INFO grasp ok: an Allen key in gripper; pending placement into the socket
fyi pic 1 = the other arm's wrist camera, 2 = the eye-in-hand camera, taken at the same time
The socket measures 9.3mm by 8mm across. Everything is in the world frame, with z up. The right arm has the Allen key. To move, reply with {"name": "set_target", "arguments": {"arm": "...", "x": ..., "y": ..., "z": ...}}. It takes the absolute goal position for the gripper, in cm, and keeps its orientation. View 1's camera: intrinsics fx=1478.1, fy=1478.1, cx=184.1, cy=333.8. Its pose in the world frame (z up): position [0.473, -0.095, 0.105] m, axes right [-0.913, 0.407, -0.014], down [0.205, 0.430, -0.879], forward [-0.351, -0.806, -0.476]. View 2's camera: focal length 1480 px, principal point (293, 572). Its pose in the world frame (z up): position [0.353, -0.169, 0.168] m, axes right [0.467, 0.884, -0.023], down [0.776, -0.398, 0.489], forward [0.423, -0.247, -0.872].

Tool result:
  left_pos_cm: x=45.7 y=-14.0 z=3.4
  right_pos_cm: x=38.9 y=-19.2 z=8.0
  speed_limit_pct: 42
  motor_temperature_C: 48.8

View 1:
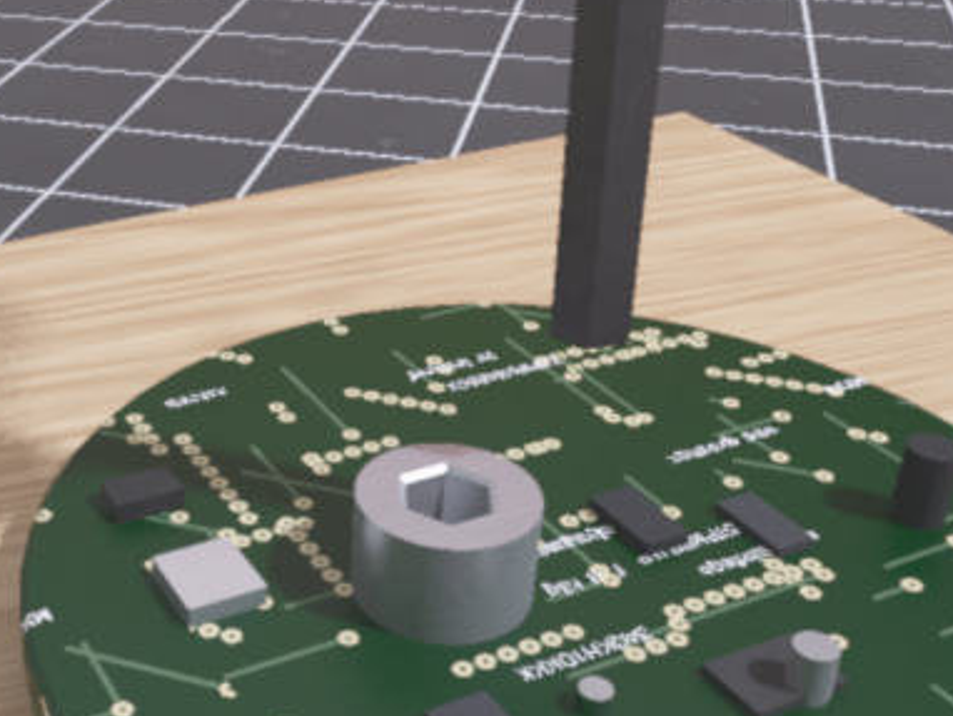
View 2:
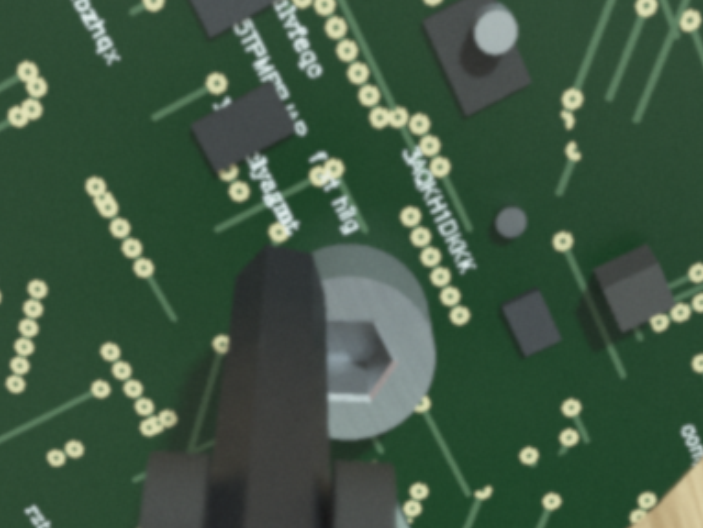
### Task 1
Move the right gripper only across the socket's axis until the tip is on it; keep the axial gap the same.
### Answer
{"name": "set_target", "arguments": {"arm": "right", "x": 40.3, "y": -19.2, "z": 8.0}}
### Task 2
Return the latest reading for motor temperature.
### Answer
48.8 C
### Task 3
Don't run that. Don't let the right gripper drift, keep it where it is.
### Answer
{"name": "set_target", "arguments": {"arm": "right", "x": 38.9, "y": -19.2, "z": 8.0}}
